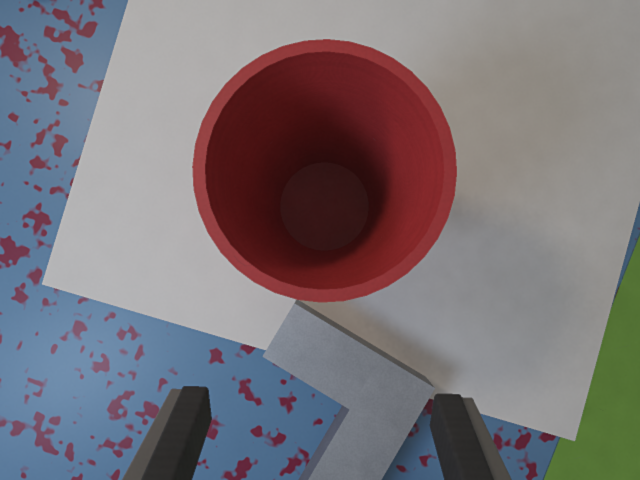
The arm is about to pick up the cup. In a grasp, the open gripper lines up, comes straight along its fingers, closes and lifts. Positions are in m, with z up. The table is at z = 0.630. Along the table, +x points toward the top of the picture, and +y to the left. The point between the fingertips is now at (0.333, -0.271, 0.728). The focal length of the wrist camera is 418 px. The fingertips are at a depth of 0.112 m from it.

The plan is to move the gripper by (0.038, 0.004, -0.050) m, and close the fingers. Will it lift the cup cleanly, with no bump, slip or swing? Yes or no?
No
